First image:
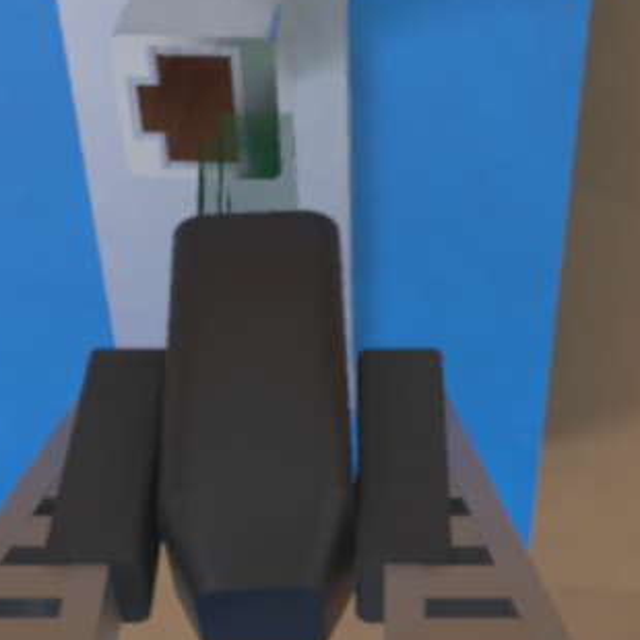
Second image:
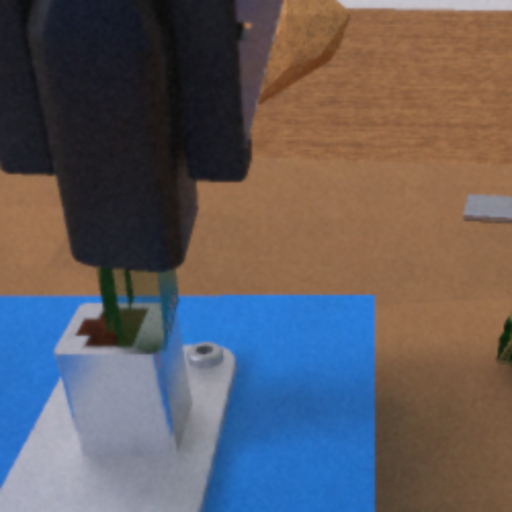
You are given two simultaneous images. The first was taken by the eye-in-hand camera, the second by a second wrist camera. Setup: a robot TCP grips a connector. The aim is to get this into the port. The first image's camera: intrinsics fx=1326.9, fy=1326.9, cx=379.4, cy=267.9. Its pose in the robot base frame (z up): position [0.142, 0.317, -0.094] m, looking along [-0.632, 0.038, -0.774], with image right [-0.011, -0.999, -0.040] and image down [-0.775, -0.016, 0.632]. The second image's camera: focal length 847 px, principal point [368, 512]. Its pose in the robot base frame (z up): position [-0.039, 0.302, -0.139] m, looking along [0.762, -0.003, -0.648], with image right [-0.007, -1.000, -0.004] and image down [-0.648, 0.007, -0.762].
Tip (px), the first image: [260, 157]
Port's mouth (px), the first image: [198, 110]
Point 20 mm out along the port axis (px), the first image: [163, 240]
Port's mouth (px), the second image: [117, 327]
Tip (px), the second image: [149, 325]
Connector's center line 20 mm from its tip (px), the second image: [133, 197]
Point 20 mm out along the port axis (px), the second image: [88, 192]
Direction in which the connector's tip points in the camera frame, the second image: [-0.10, 0.64, 0.76]
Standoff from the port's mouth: 2.3 mm
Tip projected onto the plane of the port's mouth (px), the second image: [152, 339]
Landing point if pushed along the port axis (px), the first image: [263, 144]

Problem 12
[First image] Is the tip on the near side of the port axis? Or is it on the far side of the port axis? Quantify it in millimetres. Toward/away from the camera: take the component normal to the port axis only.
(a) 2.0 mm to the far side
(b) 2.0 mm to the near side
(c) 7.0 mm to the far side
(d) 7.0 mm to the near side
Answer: a

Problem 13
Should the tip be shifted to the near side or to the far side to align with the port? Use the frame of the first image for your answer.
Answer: Near side

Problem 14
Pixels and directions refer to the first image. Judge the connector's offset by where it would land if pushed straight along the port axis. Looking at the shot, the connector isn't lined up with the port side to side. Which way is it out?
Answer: Right

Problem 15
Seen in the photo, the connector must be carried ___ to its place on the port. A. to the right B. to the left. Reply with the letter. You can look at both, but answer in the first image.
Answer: B

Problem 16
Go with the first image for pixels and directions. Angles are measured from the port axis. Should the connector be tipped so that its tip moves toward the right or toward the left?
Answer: Its tip should move toward the right.

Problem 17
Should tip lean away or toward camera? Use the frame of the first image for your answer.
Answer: away
